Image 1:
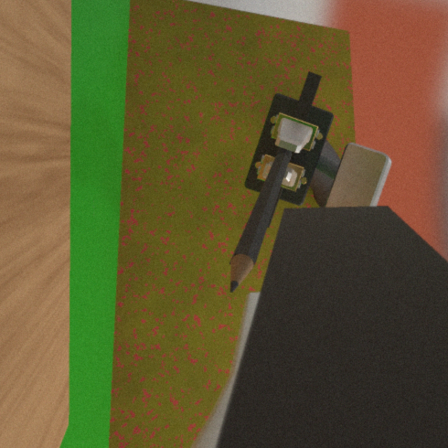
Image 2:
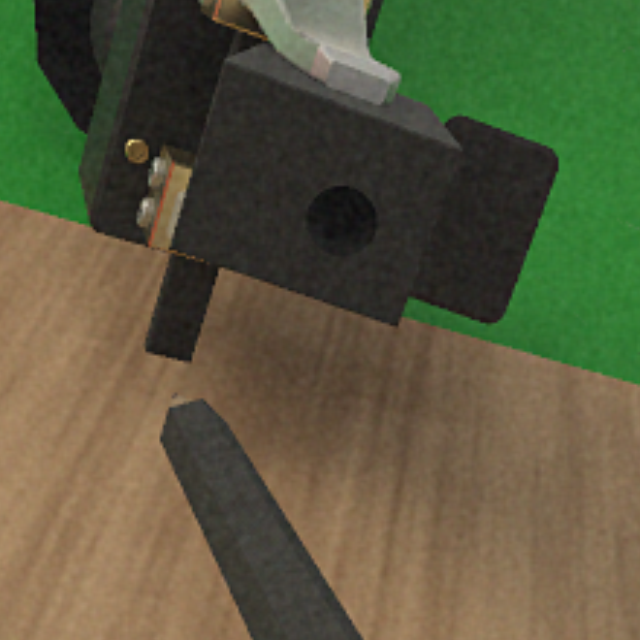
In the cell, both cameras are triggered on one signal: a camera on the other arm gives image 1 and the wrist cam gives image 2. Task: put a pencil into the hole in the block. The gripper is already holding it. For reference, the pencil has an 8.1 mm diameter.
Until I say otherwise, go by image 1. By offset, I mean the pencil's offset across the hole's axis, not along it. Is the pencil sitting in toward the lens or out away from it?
out

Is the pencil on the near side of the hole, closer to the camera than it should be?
No

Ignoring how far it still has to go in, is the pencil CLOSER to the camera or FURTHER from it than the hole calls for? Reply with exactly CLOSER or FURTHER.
FURTHER

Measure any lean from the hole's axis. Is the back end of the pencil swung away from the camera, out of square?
No

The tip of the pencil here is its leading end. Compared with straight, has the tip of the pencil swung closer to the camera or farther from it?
farther

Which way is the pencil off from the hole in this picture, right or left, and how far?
Left, 23.5 mm

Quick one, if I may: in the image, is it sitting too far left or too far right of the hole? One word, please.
left

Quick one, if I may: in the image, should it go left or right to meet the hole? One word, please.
right
